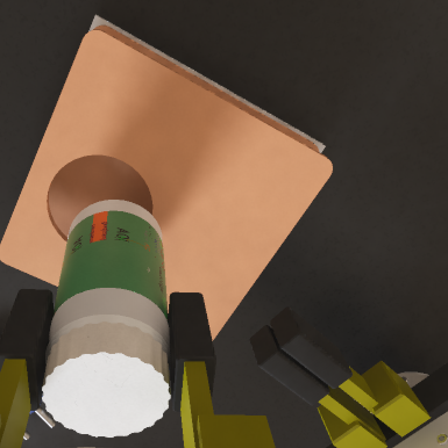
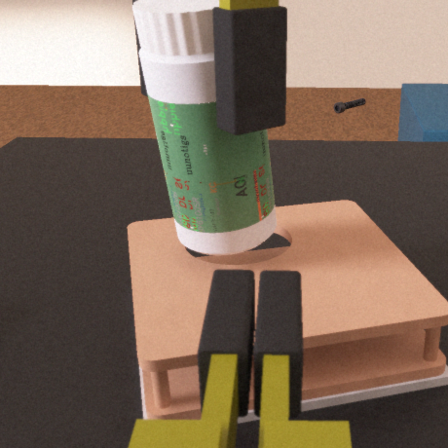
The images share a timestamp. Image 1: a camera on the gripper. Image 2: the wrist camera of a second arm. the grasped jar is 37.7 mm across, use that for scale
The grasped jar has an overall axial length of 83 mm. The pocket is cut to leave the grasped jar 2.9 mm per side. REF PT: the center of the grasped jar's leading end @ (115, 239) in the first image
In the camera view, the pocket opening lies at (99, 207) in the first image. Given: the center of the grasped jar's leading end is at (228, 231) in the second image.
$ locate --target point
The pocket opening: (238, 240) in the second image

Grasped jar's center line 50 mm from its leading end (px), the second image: (207, 104)
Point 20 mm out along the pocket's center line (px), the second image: (236, 193)

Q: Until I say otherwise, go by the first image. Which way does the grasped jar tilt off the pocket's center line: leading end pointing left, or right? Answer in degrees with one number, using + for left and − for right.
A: +4

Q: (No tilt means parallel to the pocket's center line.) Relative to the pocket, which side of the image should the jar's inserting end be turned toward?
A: Right
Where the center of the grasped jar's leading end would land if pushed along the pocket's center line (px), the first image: (117, 229)
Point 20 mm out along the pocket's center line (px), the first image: (94, 227)
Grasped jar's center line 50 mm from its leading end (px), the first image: (111, 320)
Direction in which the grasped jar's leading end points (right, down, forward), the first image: [-0.03, -0.62, 0.78]

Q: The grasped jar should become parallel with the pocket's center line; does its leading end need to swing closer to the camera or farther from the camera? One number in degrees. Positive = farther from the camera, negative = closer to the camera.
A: +7
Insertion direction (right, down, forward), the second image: [0.00, 0.88, 0.47]
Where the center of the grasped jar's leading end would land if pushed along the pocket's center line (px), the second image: (229, 253)
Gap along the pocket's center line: 9 mm

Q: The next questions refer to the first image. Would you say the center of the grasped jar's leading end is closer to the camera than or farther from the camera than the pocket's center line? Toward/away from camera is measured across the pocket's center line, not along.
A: Farther

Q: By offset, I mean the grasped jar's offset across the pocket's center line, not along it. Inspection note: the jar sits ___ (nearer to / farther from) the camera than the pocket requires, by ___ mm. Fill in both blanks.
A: Farther from, 8 mm

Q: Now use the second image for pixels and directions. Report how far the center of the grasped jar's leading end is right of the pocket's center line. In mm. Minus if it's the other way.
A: -4

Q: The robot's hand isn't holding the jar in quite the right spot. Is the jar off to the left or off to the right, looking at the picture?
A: It's off to the left.
